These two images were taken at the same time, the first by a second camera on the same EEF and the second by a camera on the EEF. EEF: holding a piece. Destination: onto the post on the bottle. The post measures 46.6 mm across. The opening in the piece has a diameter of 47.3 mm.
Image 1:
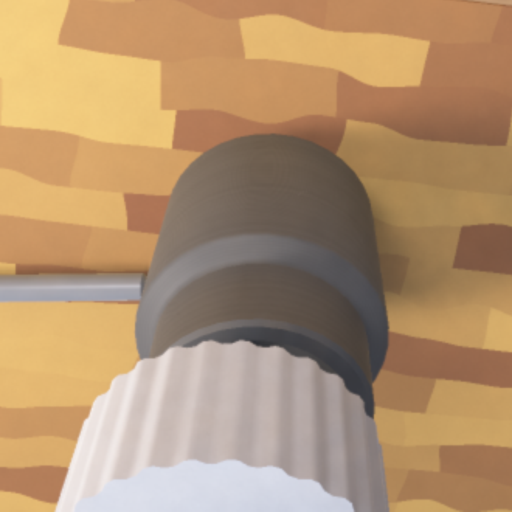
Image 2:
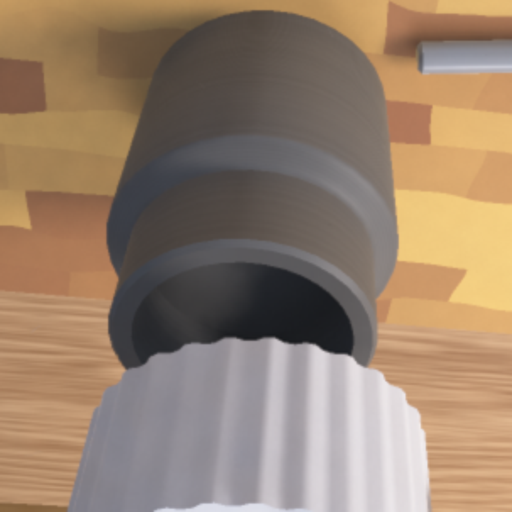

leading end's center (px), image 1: x=231, y=461
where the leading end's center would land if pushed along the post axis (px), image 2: x=264, y=362
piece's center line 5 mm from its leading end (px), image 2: x=255, y=476
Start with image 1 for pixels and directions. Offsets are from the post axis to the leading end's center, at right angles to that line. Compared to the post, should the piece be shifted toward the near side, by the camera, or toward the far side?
Toward the far side, 5 mm.
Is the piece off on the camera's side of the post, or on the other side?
the camera's side
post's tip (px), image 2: x=243, y=341
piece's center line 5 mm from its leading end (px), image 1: x=228, y=486
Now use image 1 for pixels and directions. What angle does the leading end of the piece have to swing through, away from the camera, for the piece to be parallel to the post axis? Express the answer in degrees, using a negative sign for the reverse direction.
-2
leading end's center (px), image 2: x=258, y=444
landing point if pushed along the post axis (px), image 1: x=237, y=394
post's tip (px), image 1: x=256, y=416
